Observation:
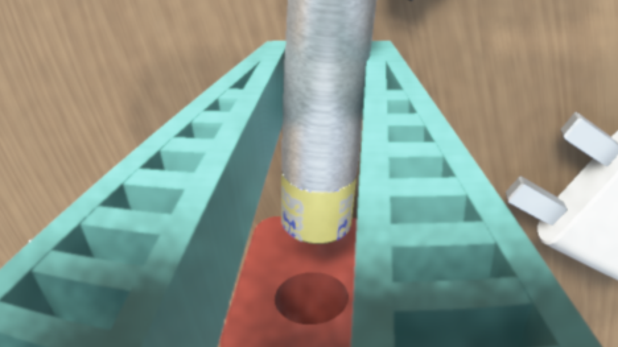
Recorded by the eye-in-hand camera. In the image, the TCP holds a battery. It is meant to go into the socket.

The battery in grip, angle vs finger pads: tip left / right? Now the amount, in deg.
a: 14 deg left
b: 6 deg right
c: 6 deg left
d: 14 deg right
c
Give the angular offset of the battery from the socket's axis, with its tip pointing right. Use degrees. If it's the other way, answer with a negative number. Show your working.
Tip at (316, 220)
30 mm back along its center line: (324, 92)
If it were straight, that would be at (306, 87)
The difference has a component of 17.5 px right
At about 5.68 px/mm, that's 17.5 / 5.68 = 3.1 mm
Its back end leans asin(3.1 / 30) = 6° that way, so its tip points left
=> -6
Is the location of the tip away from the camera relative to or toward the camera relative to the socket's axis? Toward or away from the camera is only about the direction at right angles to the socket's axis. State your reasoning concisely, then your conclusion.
Tip at (316, 220), socket at (311, 297)
Gap along the axis ≈ 15.8 mm
Pushed straight in, it lands at (321, 274)
Its miss has a component of 21.5 px away from the camera
Scale that way ≈ 3.21 px/mm
Offset = 21.5 / 3.21 = 6.7 mm
=> away
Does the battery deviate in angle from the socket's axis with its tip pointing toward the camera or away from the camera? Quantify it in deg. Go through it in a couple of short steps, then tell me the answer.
Tip at (316, 220)
30 mm back along its center line: (324, 92)
If it were straight, that would be at (306, 87)
The difference has a component of 4.7 px toward the camera
At about 2.3 px/mm, that's 4.7 / 2.3 = 2.0 mm
Its back end leans asin(2.0 / 30) = 4° that way, so its tip points away from the camera
=> 4 deg away
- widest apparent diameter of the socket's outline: 74 px
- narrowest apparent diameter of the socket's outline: 52 px
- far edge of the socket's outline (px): (308, 272)
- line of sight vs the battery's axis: 48 deg
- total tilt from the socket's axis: 7 deg
